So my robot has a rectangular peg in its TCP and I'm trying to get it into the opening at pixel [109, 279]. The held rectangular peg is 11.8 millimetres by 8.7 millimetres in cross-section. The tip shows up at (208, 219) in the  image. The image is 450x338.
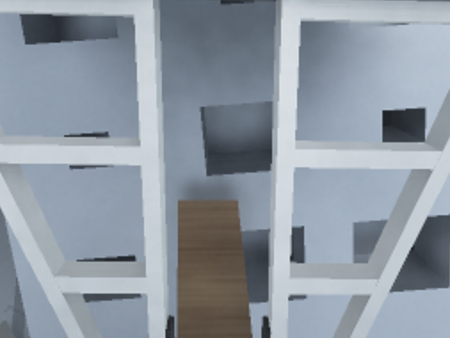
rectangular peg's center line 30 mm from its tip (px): (212, 306)
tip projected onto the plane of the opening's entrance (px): (208, 209)
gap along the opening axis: 10.2 mm
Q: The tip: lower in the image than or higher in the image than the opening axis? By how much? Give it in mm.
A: higher, 15.2 mm
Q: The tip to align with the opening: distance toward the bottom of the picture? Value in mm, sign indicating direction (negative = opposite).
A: 15.2
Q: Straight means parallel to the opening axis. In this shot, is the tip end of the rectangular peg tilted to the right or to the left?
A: It's tilted to the left.
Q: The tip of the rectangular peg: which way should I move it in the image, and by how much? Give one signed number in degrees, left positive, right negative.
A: -2°
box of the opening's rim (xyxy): [76, 255, 141, 302]
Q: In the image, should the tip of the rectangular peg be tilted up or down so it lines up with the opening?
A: down
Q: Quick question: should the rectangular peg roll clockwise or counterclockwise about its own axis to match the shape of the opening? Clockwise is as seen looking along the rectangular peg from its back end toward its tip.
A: counterclockwise
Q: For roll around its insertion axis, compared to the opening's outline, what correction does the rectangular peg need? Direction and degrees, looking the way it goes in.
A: Counterclockwise 5°
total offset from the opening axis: 27.1 mm
